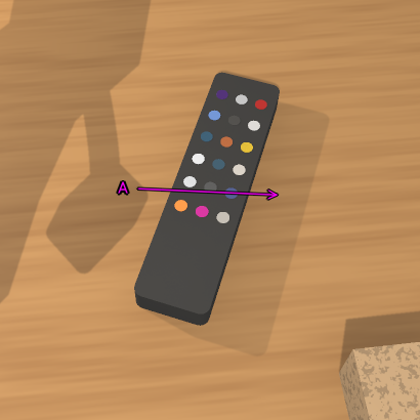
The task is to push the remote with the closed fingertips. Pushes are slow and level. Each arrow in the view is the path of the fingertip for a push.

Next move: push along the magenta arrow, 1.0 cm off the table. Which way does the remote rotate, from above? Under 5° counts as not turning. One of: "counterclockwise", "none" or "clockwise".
counterclockwise
